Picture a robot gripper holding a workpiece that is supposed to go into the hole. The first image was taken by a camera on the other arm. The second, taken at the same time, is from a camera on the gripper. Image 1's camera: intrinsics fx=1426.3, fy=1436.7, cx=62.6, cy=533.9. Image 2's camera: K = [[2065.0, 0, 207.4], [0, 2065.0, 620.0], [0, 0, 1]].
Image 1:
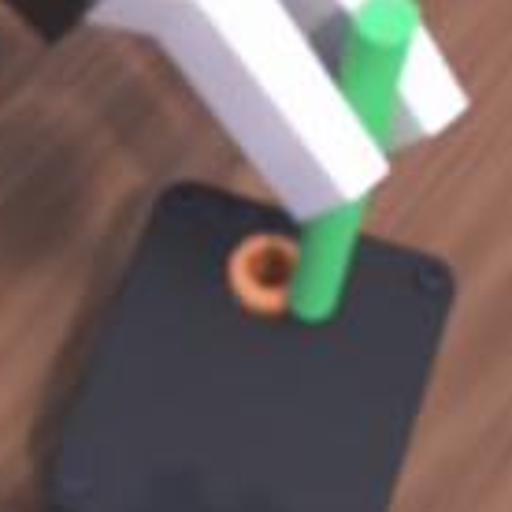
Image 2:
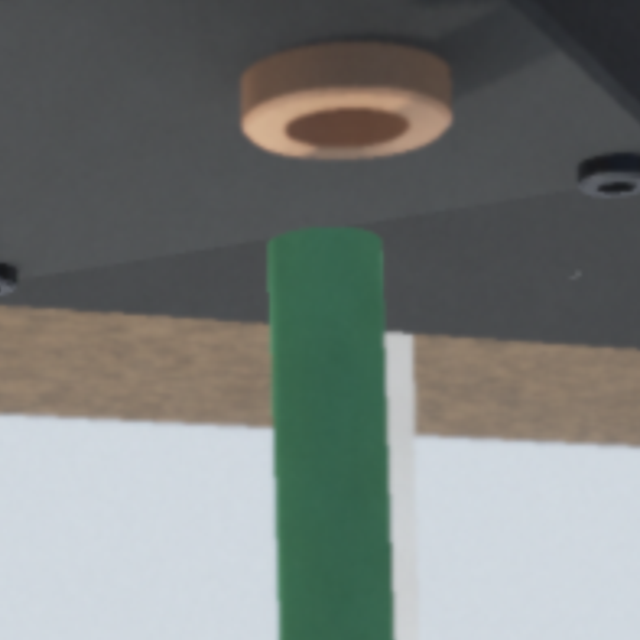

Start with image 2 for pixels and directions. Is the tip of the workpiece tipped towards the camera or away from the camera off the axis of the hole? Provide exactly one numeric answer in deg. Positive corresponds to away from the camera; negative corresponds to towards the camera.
+1.9
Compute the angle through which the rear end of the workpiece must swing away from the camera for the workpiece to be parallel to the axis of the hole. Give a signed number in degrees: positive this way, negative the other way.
+1.9
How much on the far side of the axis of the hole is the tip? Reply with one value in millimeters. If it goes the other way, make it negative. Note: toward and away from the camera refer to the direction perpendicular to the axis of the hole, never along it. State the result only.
+11
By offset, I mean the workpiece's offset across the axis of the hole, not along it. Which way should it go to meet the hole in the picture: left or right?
Right
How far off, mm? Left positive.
2 mm
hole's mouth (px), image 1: (269, 268)
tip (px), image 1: (311, 297)
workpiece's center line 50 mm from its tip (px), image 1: (356, 130)
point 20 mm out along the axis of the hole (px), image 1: (284, 211)
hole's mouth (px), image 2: (346, 128)
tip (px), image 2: (324, 244)
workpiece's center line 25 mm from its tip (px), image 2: (334, 569)
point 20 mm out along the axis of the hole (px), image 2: (352, 405)
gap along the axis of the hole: 5 mm
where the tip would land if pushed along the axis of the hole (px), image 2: (323, 175)
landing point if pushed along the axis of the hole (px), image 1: (306, 311)
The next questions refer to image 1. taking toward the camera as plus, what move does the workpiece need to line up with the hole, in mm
-7 mm
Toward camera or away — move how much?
7 mm away from the camera.
